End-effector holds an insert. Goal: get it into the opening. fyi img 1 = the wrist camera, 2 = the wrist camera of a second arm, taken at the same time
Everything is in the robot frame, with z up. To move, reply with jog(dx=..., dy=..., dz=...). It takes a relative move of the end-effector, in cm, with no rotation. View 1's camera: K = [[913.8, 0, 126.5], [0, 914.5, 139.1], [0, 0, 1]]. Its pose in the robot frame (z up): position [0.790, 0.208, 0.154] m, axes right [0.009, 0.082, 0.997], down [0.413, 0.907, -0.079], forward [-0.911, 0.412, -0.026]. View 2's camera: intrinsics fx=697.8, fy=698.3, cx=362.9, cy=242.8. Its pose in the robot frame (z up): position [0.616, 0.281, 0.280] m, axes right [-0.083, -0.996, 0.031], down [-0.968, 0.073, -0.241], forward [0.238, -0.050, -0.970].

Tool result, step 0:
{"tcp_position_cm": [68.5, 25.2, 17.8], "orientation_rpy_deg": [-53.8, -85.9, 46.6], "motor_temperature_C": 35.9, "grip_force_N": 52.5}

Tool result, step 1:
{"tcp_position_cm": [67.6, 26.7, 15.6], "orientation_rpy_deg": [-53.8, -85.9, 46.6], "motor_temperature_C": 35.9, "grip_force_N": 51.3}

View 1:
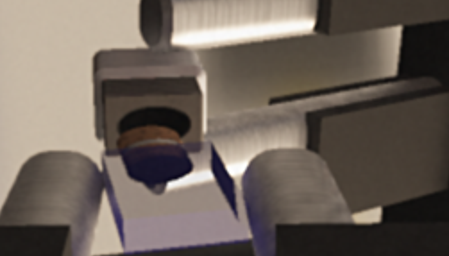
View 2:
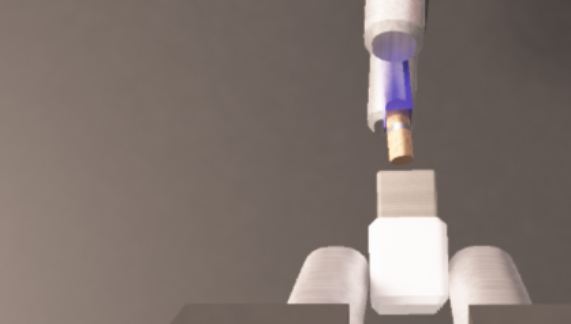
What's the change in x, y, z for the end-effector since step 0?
[-0.9, 1.5, -2.2]
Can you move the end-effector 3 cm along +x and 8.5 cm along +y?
jog(dx=3.0, dy=8.5, dz=0.0)
